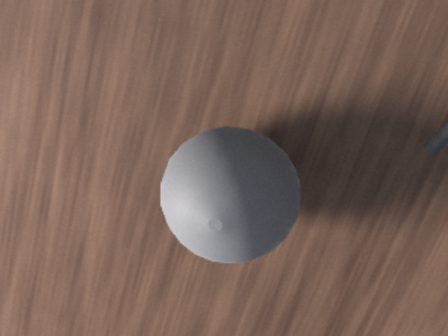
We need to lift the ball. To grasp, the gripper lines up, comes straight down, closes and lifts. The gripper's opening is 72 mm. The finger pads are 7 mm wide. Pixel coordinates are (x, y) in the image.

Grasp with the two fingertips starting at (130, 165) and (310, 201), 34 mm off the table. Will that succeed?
Yes.
